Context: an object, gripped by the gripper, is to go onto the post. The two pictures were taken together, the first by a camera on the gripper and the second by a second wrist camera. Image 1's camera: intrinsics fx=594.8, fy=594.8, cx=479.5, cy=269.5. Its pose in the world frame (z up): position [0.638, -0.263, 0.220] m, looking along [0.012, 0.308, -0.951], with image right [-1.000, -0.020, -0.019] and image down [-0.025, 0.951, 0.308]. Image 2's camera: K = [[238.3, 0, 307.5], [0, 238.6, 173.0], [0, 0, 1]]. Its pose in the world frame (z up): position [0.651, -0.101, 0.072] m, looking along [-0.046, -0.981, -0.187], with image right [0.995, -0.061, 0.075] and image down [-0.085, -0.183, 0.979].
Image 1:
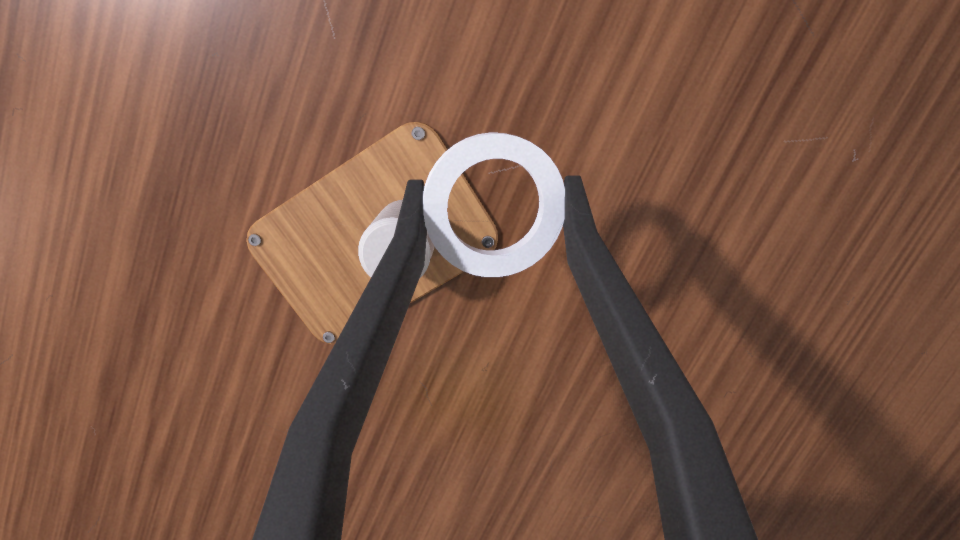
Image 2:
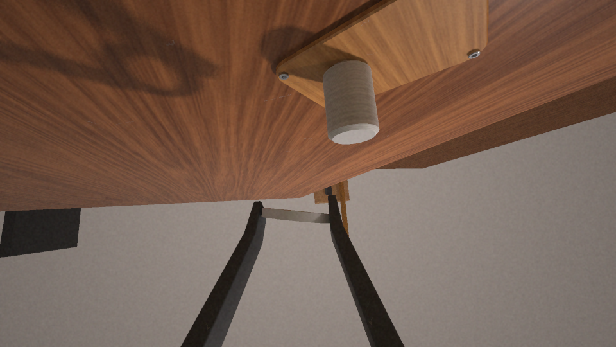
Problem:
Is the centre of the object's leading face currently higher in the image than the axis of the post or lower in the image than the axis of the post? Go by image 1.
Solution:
Higher
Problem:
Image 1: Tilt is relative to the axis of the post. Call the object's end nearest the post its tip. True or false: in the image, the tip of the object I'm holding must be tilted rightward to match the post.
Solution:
True
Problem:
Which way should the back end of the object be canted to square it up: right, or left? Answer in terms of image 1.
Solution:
It should be canted left.
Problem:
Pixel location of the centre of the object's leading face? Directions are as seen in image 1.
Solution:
[492, 204]
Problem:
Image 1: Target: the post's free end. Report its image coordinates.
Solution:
[393, 254]
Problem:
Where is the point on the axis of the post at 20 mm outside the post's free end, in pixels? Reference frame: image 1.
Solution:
[382, 274]
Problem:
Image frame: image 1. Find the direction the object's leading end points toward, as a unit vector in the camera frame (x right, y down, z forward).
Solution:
[-0.15, -0.29, 0.94]
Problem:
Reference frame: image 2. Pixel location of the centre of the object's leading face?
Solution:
[296, 210]
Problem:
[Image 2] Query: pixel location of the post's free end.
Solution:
[353, 137]
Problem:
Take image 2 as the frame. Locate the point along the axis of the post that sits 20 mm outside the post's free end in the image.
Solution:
[358, 179]
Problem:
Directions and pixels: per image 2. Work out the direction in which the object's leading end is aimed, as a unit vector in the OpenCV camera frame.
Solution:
[0.09, -0.98, 0.16]
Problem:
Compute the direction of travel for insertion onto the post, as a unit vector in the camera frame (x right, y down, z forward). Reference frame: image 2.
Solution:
[-0.07, -0.98, 0.19]
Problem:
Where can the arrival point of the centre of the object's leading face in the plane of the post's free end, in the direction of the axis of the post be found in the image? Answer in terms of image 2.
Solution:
[293, 156]
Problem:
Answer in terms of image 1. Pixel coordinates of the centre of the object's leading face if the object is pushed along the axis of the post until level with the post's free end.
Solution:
[492, 184]
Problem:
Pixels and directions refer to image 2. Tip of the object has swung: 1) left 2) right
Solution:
2
